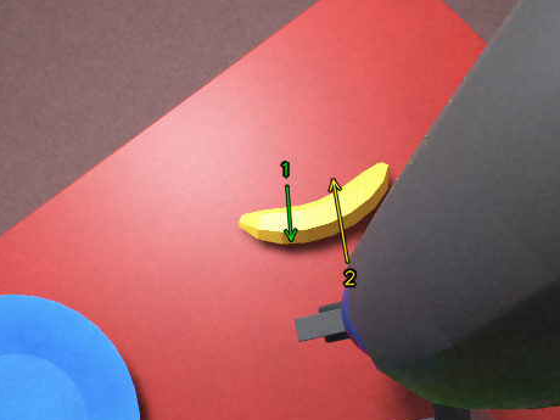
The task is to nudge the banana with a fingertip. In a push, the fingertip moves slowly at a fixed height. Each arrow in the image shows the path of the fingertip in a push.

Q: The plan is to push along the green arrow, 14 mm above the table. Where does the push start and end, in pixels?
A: From (287, 186) to (291, 239)

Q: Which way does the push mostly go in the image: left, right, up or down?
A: down

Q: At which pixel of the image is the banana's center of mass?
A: (322, 211)

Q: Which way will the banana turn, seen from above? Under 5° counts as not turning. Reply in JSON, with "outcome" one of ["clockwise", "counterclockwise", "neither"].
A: {"outcome": "counterclockwise"}
